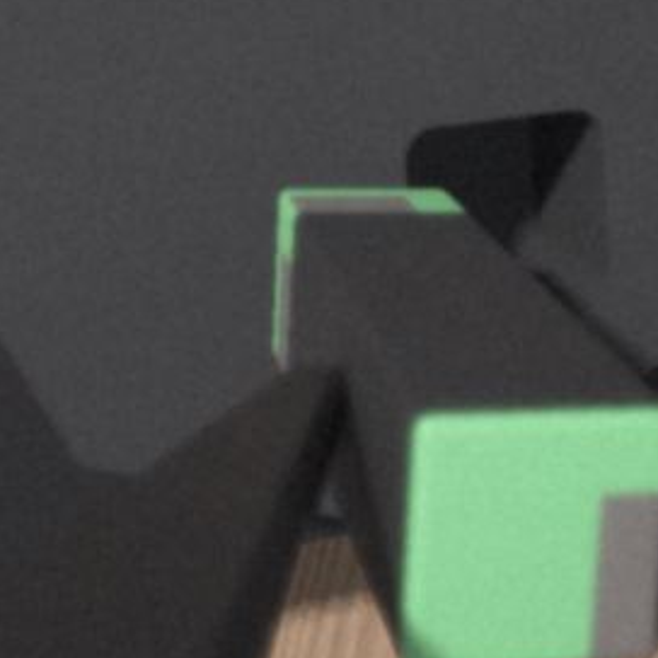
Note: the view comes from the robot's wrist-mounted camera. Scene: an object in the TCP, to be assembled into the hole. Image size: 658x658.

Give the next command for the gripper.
Swing the object's tail end 3 deg right, pivoting on its tip. Roll it 7 deg counterclockwise, as seen from its tail end. Shift the object 1.8 cm right and 0.3 cm toward the top of the picture. Then slide it straight in.
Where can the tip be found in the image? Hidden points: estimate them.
(359, 270)
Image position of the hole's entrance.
(510, 220)
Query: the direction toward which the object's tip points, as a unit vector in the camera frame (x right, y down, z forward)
[-0.23, -0.17, 0.96]
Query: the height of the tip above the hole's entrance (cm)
0.5
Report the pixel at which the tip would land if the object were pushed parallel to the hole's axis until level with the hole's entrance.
(348, 259)
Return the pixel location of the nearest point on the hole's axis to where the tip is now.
(525, 230)
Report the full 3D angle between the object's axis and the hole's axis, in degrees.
3
